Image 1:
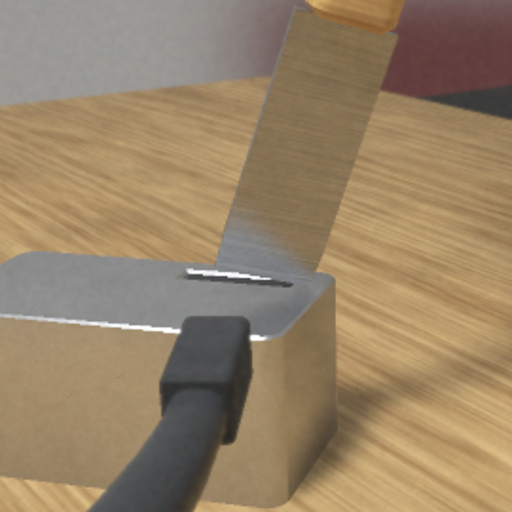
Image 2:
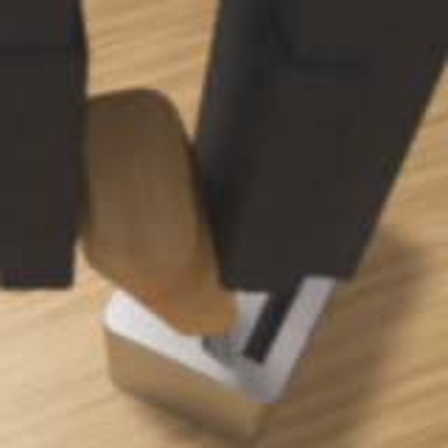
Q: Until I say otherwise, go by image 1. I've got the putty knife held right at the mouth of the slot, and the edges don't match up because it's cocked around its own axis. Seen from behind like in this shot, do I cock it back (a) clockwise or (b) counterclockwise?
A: a
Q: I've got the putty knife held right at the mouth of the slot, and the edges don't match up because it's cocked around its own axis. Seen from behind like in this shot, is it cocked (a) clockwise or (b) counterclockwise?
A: b
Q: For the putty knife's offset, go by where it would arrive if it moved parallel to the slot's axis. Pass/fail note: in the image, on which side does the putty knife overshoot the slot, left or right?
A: Right
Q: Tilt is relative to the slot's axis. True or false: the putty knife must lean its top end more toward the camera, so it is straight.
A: False
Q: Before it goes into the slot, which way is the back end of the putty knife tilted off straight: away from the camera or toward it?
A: The back end is tilted 8° toward the camera.
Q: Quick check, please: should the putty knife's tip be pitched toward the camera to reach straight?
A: Yes
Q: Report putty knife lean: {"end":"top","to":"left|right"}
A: {"end":"top","to":"right"}
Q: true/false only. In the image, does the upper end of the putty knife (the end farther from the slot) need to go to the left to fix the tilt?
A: true
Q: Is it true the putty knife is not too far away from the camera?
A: Yes
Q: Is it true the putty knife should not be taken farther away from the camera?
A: No
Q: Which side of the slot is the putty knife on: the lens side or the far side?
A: the lens side
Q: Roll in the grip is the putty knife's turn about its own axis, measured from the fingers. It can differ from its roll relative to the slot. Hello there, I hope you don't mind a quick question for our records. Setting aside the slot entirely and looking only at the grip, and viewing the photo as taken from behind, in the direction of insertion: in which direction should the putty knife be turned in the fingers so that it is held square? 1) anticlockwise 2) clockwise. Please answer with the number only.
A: 2
